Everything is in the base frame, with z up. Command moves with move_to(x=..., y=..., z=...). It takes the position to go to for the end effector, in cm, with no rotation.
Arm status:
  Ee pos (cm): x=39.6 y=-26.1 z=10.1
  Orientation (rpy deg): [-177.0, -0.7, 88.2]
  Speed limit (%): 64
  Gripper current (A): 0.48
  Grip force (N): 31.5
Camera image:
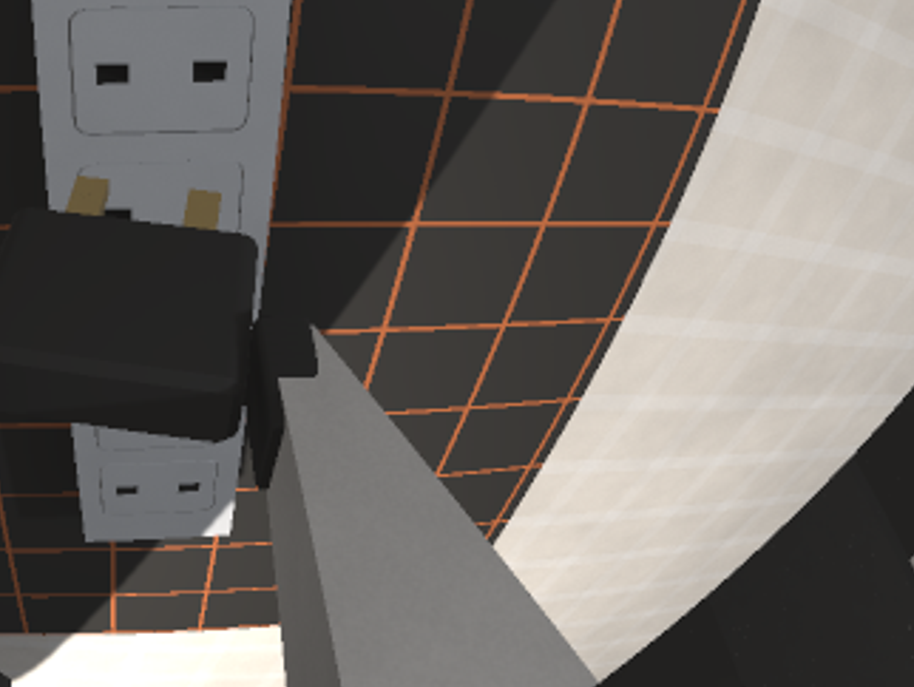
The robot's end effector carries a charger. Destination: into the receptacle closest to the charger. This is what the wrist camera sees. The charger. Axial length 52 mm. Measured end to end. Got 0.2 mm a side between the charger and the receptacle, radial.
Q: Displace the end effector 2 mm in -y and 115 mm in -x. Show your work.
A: Now at x=39.6 y=-26.1 z=10.1
Move by x=-11.5 y=-0.2 z=0.0
x: 39.6 - 11.5 = 28.1
y: -26.1 - 0.2 = -26.3
z: 10.1 + 0.0 = 10.1
Answer: move_to(x=28.1, y=-26.3, z=10.1)
